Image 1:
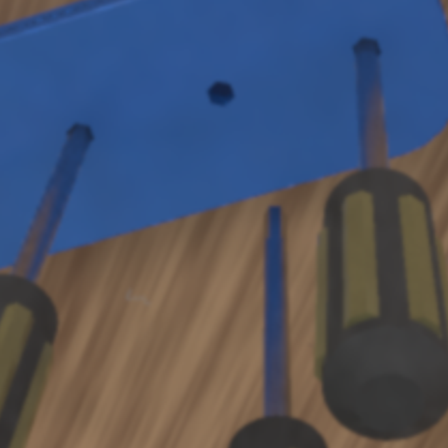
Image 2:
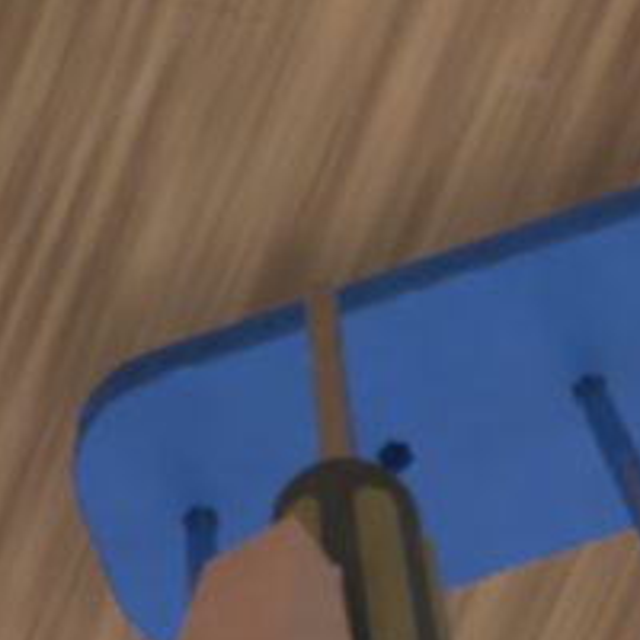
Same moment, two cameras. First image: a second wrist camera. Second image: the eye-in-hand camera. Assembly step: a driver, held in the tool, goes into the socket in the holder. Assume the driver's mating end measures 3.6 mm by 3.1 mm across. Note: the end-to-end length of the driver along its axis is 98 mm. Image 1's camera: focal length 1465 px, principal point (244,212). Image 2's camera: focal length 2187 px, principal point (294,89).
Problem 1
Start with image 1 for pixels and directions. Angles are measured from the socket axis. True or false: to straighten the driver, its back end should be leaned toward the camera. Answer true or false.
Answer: true
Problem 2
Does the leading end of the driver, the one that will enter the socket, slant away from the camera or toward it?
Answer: toward
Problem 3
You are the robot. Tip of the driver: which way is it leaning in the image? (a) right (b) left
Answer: b
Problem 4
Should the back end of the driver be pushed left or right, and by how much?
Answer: Left, 3°
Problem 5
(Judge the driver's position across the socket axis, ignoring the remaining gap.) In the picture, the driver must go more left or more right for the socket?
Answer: More left
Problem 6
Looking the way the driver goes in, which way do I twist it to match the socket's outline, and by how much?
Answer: Clockwise, 14°
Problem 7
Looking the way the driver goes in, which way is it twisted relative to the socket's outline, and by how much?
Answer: Counterclockwise, 14°
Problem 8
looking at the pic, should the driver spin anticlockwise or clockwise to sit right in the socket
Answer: clockwise
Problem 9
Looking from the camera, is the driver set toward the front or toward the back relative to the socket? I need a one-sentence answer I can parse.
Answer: It is set toward the back.
